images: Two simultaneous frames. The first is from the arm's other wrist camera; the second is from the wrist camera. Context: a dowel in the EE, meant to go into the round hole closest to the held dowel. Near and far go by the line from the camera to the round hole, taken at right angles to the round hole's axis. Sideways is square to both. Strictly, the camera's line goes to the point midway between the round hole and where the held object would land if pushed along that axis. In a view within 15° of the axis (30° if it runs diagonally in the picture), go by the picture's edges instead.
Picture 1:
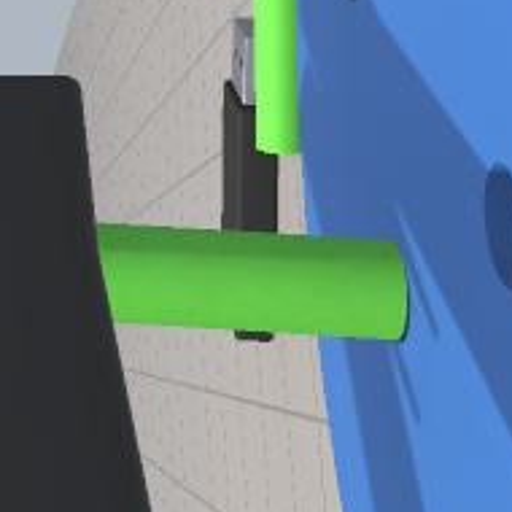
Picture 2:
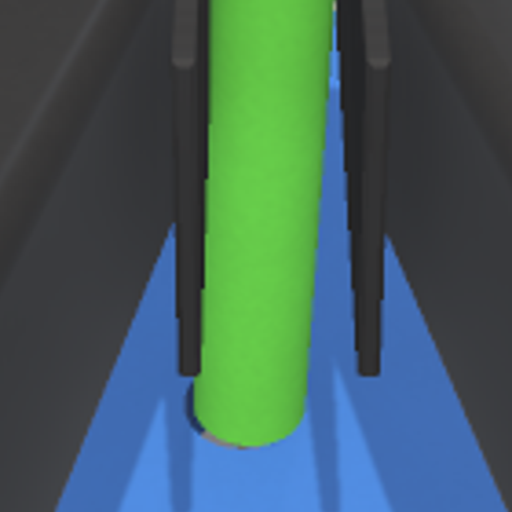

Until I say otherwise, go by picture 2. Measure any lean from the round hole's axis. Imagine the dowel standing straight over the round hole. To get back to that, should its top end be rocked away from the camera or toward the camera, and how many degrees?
Toward the camera, 2 degrees.

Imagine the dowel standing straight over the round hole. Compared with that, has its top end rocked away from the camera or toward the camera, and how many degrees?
Away from the camera, 2 degrees.

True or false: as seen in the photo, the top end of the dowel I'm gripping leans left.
False
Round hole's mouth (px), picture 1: (395, 290)
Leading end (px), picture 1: (393, 289)
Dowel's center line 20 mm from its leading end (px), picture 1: (162, 275)
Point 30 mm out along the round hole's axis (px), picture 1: (51, 288)
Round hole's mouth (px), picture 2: (242, 403)
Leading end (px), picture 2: (249, 402)
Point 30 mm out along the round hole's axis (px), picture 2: (240, 62)
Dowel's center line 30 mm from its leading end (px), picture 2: (269, 54)
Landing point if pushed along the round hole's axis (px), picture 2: (249, 406)
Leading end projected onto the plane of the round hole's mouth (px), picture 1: (397, 289)

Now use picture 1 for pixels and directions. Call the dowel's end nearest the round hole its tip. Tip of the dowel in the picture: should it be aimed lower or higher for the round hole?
higher

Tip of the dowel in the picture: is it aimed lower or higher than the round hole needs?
lower
